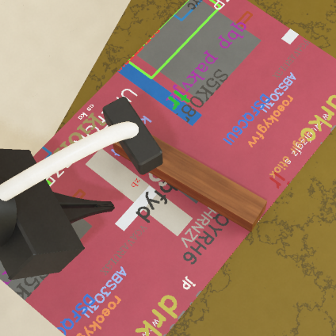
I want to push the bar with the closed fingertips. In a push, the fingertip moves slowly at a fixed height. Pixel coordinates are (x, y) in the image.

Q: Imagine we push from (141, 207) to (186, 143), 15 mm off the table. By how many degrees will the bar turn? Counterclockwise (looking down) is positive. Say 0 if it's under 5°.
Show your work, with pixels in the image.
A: In the image, it goes mostly up.
The center of mass is at (188, 175).
The push's line passes left of the center of mass.
Pushing up, left of the center of mass, turns it clockwise.
Answer: -30
